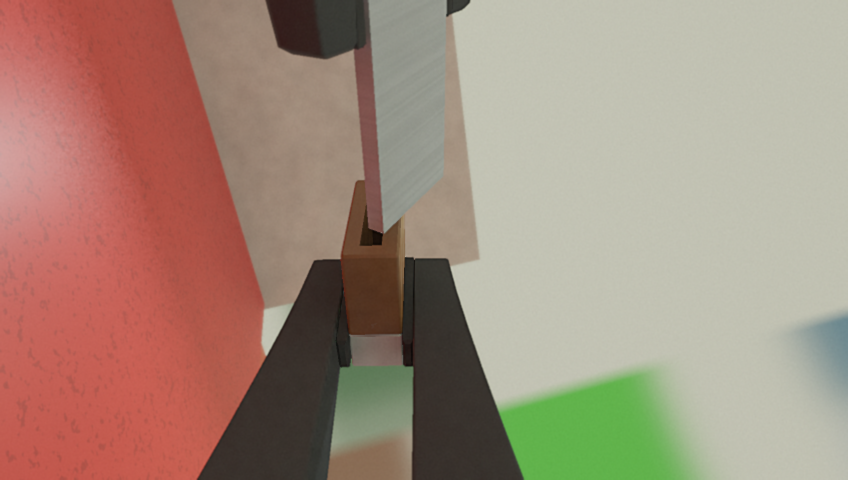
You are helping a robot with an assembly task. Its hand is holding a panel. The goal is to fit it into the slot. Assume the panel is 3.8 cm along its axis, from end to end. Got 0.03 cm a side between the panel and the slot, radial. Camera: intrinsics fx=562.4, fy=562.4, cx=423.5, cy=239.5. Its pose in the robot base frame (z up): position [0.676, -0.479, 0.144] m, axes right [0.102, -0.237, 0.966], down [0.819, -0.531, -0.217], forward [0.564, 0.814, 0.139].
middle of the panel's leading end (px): (408, 201)
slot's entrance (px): (374, 213)
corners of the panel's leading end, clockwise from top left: (368, 229), (429, 172), (443, 176), (384, 234)
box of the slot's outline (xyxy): [359, 185, 387, 245]
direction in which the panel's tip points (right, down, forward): [0.01, 0.78, 0.62]
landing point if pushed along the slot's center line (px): (408, 212)
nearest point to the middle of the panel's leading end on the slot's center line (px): (374, 201)

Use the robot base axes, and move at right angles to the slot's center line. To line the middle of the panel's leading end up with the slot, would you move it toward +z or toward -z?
-z

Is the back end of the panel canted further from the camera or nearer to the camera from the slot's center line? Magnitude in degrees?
5° nearer

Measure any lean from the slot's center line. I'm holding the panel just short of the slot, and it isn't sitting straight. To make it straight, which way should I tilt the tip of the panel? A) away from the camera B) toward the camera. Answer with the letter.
B

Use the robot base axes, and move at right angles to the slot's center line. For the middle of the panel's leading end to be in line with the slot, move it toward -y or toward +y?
+y

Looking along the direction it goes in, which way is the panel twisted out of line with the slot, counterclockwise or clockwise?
It's twisted 31° clockwise out of line.

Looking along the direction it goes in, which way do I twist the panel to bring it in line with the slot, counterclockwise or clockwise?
Twist it 31° counterclockwise.

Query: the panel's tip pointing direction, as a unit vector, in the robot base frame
[0.99, 0.09, -0.08]

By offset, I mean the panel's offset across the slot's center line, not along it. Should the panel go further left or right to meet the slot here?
left
